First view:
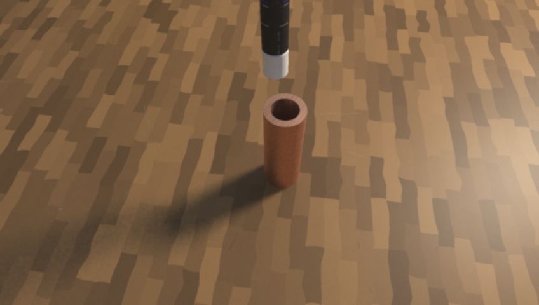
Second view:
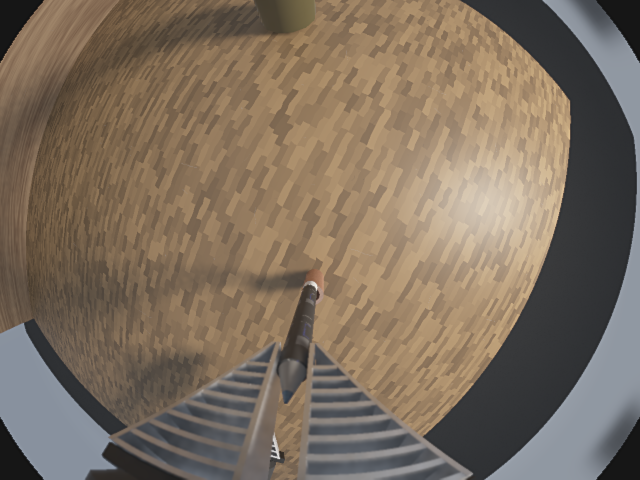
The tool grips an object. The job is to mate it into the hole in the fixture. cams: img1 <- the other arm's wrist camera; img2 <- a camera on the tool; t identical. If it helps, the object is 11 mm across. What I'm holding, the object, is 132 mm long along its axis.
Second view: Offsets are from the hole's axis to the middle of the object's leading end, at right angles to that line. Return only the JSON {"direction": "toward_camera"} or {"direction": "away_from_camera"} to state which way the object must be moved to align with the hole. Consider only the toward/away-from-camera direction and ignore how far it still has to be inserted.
{"direction": "away_from_camera"}
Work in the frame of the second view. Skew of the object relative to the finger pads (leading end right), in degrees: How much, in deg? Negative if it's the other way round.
0
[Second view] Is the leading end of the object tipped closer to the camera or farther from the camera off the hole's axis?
farther
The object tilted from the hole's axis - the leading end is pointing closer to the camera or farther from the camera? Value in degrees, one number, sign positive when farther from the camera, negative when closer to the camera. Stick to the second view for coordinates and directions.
4
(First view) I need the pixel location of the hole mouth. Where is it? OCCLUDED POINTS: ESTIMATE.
[285, 109]
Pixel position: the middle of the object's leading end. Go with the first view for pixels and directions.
[275, 72]
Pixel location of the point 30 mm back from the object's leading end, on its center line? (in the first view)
[274, 9]
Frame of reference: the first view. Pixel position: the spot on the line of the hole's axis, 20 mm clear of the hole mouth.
[287, 76]
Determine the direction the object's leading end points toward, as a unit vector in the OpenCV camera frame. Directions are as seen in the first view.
[0.02, 0.62, 0.78]
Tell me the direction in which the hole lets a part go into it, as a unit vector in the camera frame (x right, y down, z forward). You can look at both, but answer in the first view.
[0.00, 0.56, 0.83]
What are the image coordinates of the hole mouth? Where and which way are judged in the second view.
[312, 294]
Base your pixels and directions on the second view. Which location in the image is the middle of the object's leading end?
[310, 287]
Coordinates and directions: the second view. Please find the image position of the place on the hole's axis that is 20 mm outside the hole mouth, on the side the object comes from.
[311, 303]
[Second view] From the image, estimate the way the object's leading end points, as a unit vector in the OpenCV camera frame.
[0.01, -0.05, 1.00]
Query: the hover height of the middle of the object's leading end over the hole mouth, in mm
12.3 mm
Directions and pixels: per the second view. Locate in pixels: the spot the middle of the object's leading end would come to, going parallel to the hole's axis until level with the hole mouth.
[311, 282]
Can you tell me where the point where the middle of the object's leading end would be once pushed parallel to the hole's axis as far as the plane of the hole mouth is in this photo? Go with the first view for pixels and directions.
[274, 92]
